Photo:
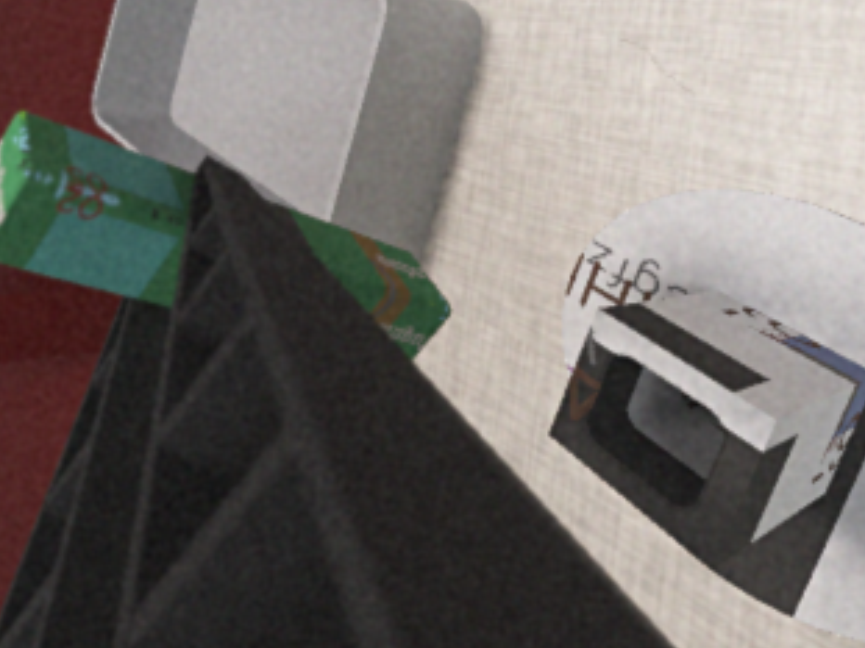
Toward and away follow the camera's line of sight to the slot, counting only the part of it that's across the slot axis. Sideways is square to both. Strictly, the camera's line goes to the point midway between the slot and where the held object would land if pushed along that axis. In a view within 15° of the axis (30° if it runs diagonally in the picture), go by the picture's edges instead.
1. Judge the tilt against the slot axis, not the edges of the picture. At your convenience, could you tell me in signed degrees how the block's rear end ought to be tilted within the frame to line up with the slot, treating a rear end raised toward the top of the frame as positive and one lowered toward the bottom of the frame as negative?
-14.5°
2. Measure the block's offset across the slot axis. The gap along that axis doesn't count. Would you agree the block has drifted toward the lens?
No
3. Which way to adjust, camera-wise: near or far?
Near.
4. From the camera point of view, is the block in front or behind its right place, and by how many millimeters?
Behind, 14 mm
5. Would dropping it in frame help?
Yes
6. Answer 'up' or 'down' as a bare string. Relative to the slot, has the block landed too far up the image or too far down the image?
up
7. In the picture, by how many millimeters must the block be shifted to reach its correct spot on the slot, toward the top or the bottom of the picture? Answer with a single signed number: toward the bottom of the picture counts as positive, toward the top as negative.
+25 mm
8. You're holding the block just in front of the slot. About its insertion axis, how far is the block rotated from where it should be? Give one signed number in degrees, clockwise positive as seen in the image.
+12.7°
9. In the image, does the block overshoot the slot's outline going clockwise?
Yes.
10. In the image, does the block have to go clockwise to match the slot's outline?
No.
